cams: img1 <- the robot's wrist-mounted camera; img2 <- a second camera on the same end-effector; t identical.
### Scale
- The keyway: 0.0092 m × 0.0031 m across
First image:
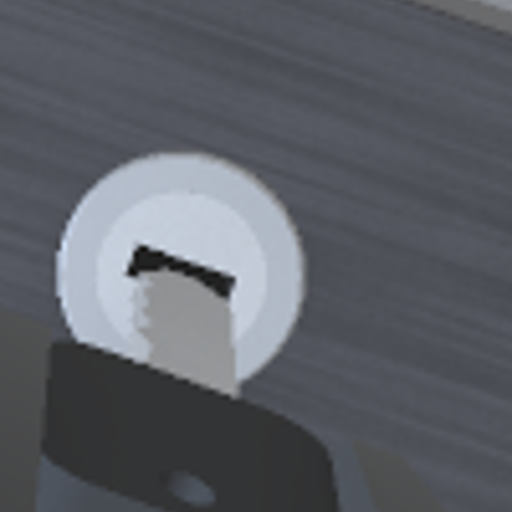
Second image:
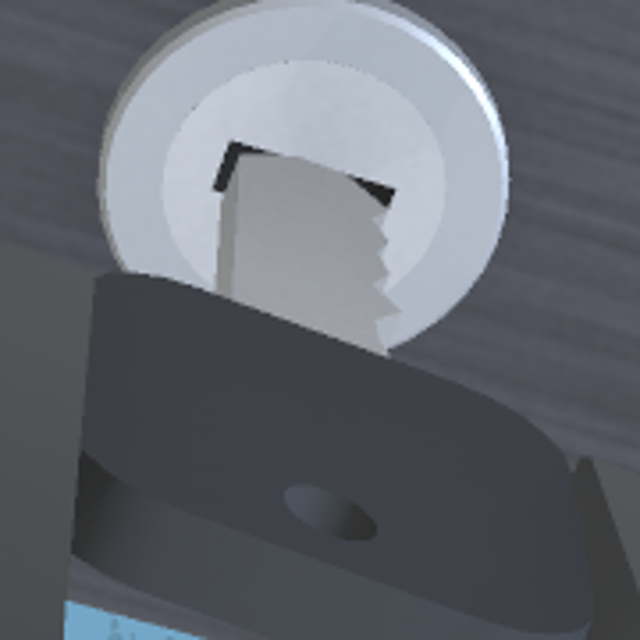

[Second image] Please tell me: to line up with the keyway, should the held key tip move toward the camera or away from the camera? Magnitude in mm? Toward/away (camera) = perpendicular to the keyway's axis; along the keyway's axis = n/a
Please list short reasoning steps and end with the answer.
The second image: leading end at (311, 188), keyway at (303, 189)
The first image: leading end at (176, 288), keyway at (181, 276)
Let g be the gap along the axis, d the offset away from the second image's camera, and s the offset to the right in the second image
s ≈ 0.4 mm
In the second image it looks 0.0 mm out along the axis: 0.46 g + 0.89 d = 0.0
In the first image it looks 1.1 mm out along the axis: 0.23 g - 0.95 d + 0.21 s = 1.1
Solving: g = 1.4 mm, d = -0.7 mm
Answer: Away, 0.7 mm
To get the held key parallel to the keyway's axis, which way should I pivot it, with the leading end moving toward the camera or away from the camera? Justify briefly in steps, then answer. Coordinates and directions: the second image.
If it were straight, the held key would be seen about 27° from end-on
It's seen about 20° from end-on
Its tail end leans 27 - 20 = 7° toward the camera, so its leading end points away from the camera
Answer: Toward
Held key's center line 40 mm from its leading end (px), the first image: (176, 498)
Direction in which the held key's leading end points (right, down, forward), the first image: [0.03, -0.19, 0.98]
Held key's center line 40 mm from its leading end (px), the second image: (313, 531)
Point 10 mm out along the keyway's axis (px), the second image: (311, 282)
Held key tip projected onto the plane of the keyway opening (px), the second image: (310, 176)
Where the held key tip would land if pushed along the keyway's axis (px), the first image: (177, 285)
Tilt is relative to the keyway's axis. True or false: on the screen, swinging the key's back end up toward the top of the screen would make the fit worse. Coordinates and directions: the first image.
False
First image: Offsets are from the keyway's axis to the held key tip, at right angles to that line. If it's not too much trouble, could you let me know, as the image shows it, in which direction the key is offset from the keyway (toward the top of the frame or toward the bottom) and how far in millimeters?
Toward the bottom of the frame, 0.7 mm
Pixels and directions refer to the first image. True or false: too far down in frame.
True
